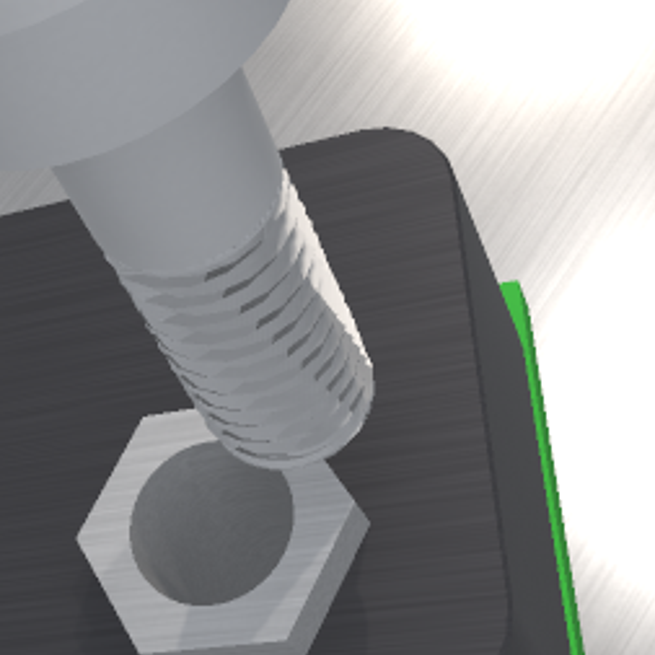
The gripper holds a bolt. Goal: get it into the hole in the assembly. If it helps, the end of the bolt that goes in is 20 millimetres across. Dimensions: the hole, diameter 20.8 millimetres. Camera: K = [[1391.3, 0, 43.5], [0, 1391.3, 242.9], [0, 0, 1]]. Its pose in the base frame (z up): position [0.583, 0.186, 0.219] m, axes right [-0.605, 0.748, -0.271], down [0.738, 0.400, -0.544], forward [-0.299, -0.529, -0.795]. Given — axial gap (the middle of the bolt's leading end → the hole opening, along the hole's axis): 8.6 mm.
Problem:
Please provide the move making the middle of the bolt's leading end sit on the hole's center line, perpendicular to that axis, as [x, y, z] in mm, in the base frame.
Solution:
[15.6, -4.8, -2.4]
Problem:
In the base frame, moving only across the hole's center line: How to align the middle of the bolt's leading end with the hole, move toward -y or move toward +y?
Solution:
-y
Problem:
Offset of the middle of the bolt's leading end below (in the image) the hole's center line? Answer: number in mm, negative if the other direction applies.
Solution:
-9.0
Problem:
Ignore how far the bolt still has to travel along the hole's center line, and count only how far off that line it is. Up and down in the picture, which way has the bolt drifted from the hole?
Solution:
Up
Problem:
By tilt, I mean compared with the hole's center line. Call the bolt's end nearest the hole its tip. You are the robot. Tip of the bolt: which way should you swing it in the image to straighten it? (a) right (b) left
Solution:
a
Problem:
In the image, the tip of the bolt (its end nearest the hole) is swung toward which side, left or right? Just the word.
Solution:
left
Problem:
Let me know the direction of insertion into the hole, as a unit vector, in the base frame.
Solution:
[-0.10, 0.15, -0.98]
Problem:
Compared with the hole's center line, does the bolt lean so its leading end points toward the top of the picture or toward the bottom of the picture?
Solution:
down
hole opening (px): (209, 520)
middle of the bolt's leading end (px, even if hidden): (291, 398)
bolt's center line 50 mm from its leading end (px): (140, 107)
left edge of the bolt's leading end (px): (215, 412)
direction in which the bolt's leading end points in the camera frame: [0.40, 0.60, 0.70]
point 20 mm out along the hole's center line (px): (145, 452)
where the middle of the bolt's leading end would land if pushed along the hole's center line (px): (313, 429)
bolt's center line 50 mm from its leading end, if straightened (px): (117, 152)
